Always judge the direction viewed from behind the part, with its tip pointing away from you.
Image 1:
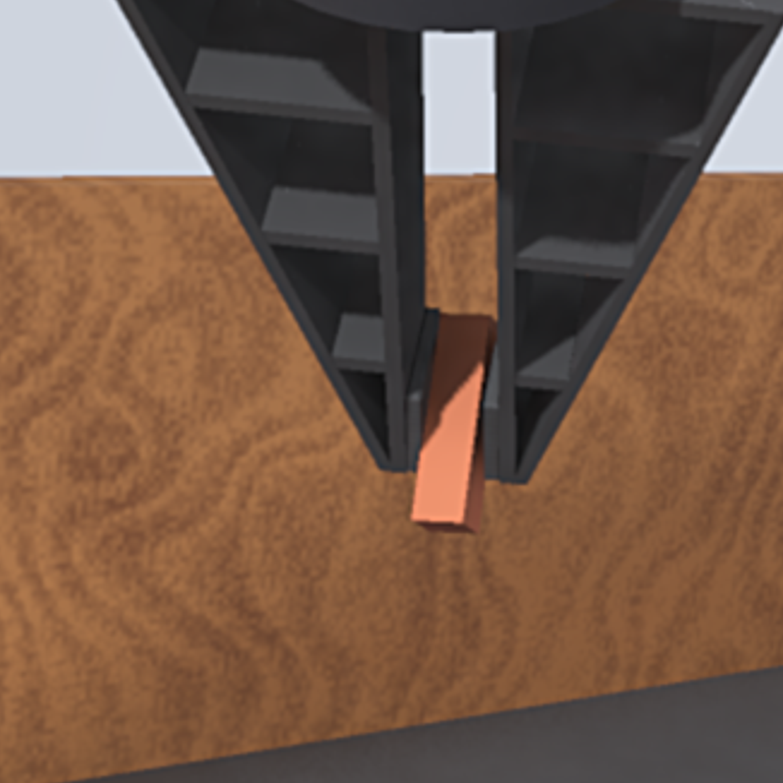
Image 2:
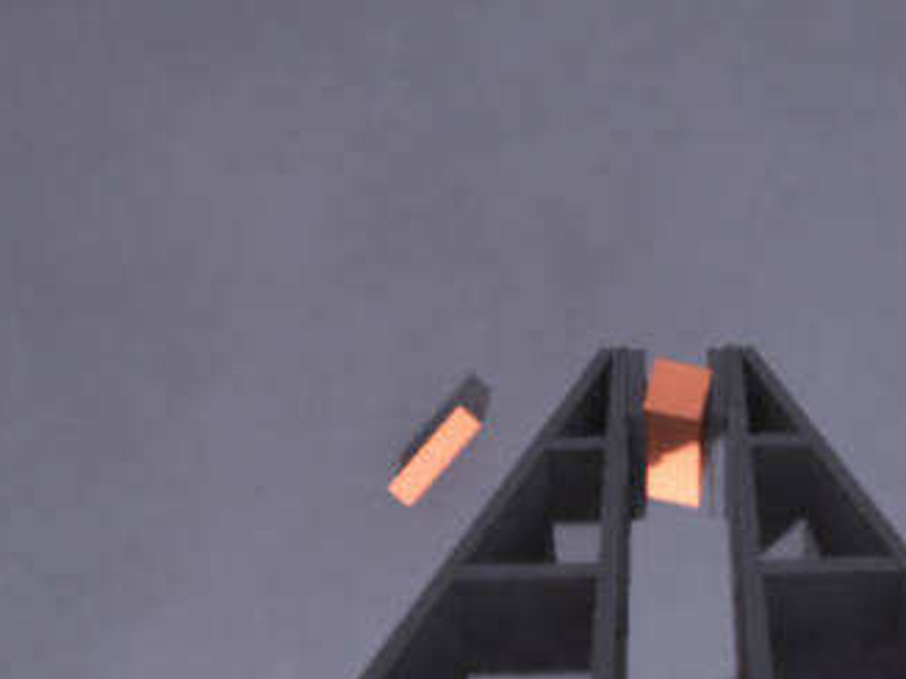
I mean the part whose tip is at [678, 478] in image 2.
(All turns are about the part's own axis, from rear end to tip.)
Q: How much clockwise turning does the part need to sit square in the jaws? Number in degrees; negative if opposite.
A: -14
